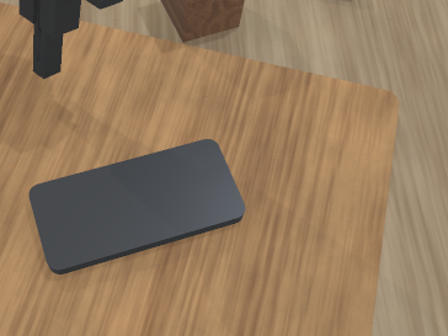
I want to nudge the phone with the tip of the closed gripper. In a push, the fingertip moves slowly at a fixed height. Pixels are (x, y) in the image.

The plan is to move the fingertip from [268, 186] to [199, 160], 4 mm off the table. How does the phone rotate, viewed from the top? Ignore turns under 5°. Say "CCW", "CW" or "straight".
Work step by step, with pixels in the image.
In the image, it goes mostly left.
The center of mass is at [137, 203].
The push's line passes above the center of mass.
Pushing left, above the center of mass, turns it counterclockwise.
Answer: CCW
